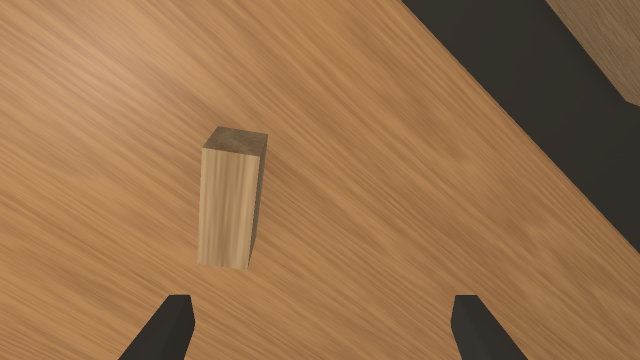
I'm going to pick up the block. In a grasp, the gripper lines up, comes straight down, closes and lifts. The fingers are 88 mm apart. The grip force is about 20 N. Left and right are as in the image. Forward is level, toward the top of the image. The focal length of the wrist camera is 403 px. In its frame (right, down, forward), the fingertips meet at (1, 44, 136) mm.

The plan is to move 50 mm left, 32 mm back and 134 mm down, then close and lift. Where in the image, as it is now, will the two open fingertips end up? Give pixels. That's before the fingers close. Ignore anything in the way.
(182, 200) and (313, 200)

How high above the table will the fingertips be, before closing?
24 mm

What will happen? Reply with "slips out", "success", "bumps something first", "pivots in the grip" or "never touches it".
success

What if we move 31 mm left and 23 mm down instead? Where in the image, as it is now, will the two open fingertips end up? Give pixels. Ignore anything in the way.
(131, 266) and (356, 266)

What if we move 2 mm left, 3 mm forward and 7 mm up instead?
(178, 318) and (453, 318)

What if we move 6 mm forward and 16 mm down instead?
(203, 265) and (442, 264)

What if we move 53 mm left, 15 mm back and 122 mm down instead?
(168, 185) and (308, 185)

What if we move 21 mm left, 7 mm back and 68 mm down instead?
(192, 220) and (368, 220)

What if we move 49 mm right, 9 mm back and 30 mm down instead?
(335, 274) and (547, 274)

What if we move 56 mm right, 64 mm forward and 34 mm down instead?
(356, 97) and (612, 96)
